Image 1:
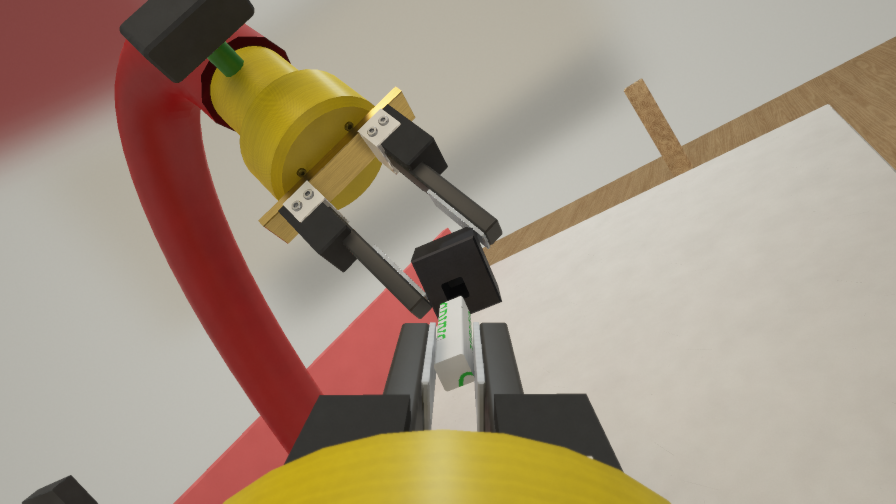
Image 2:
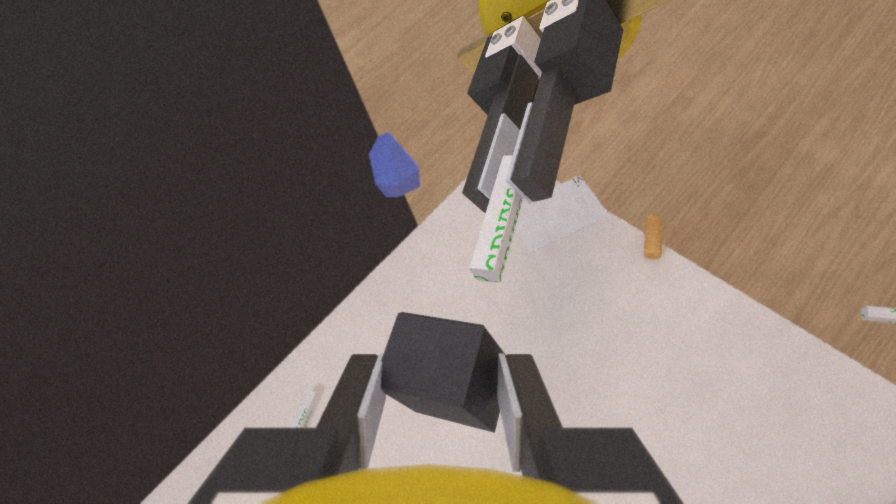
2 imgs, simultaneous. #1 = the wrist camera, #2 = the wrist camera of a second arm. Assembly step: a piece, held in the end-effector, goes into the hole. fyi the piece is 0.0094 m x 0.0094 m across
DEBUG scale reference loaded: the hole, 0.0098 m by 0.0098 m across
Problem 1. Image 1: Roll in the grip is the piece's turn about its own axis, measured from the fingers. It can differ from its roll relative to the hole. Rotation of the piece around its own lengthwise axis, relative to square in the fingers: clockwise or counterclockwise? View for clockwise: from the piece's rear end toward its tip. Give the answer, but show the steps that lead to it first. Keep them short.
Across its tip, its midline runs from (444, 315) to (466, 306)
Square in the fingers, that would run from (443, 310) to (467, 310)
So it's rolled about 22° counterclockwise
=> counterclockwise
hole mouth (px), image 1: (455, 290)
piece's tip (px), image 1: (455, 310)
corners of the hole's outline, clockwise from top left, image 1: (440, 284), (461, 276), (470, 296), (449, 304)
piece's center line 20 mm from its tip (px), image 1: (455, 331)
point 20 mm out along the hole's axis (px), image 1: (455, 307)
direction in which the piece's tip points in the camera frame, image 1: [0.02, -0.24, 0.97]
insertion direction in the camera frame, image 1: [0.02, -0.25, 0.97]
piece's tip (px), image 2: (484, 275)
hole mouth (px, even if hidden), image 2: (466, 340)
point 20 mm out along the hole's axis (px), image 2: (482, 286)
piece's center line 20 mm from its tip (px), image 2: (498, 226)
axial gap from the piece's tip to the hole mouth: 24.1 mm
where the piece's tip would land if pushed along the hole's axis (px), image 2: (466, 340)
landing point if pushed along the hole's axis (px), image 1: (455, 290)
